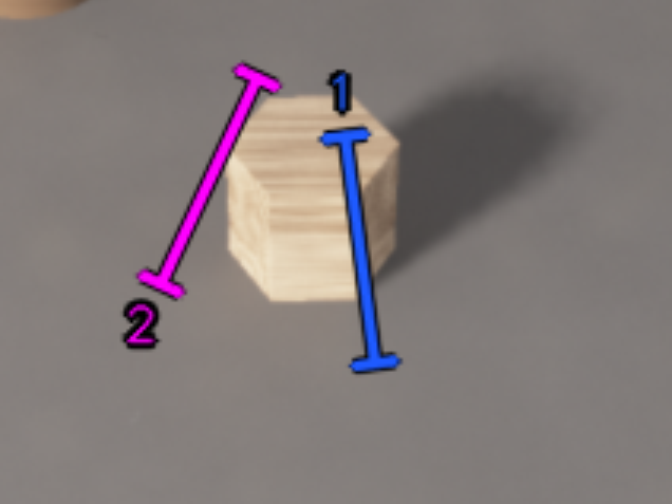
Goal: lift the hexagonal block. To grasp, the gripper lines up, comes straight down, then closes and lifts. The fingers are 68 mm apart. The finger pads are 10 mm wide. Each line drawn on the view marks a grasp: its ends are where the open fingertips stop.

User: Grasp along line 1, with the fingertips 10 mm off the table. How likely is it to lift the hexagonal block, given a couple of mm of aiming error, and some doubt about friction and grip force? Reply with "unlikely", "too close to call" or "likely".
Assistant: likely
